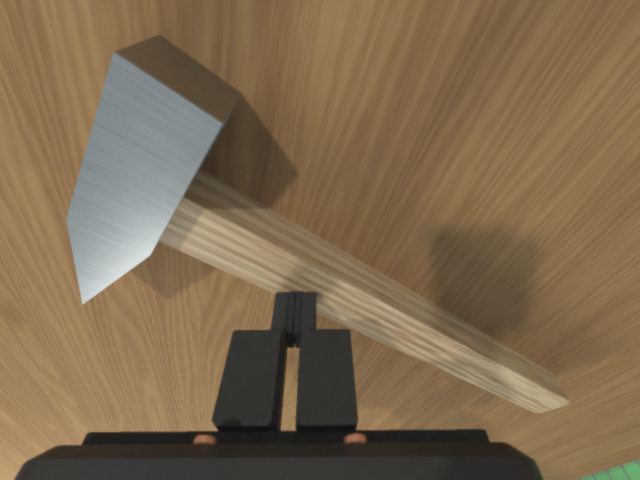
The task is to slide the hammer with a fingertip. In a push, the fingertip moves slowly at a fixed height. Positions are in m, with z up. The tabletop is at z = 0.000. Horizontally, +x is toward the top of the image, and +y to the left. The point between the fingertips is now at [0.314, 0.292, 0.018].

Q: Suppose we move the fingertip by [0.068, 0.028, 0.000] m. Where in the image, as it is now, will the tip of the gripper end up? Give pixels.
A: [167, 118]

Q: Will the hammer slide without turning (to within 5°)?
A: No

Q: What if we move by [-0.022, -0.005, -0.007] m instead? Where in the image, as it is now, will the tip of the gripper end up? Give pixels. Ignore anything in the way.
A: [311, 317]
